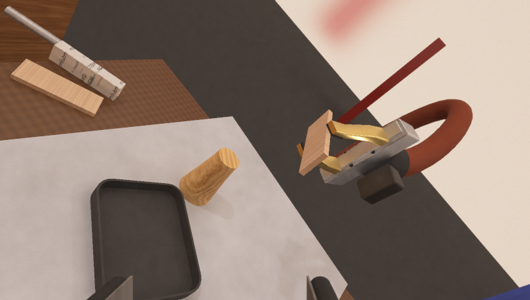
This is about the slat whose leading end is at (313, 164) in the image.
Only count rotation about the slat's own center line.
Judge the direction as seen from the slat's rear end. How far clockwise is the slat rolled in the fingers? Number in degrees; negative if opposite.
4
